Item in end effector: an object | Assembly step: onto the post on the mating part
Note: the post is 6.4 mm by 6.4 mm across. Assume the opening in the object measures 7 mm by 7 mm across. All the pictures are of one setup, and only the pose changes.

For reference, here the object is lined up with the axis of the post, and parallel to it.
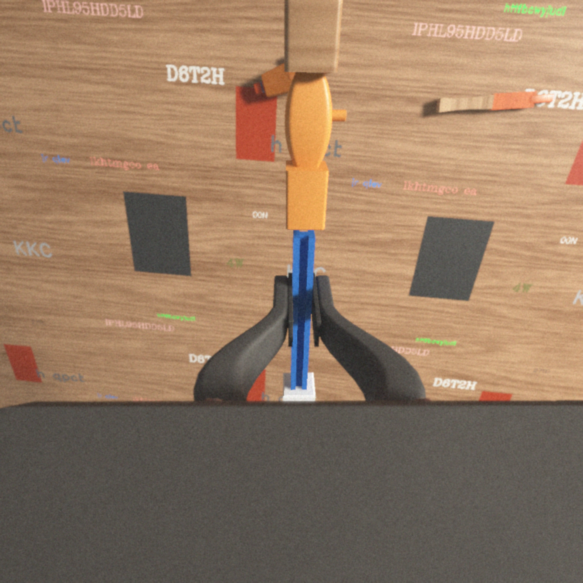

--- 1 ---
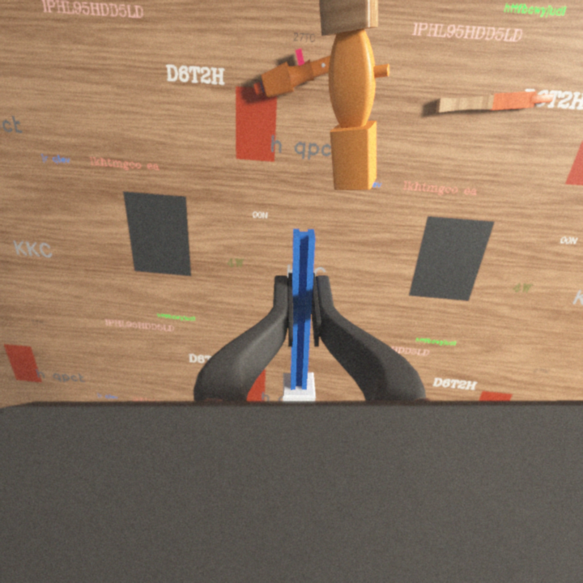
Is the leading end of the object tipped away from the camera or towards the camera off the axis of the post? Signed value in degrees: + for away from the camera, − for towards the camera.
2
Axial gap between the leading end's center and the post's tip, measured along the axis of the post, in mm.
12 mm
